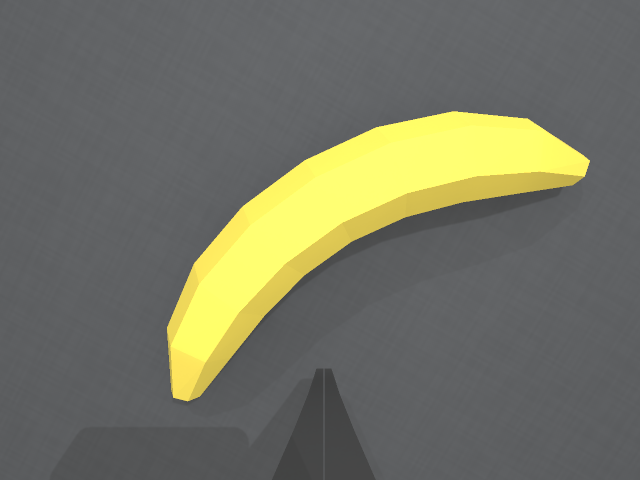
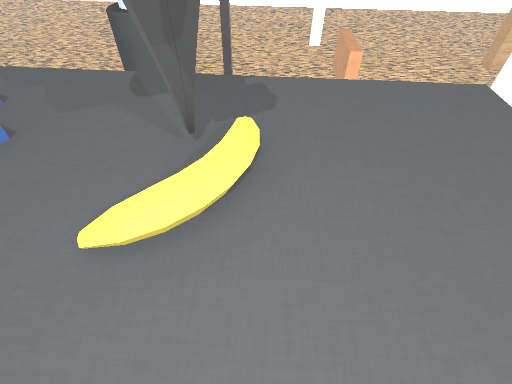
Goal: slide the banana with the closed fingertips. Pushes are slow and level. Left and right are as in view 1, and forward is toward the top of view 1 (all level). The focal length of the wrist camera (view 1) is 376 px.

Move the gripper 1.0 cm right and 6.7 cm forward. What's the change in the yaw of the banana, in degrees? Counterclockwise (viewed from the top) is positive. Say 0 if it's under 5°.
0
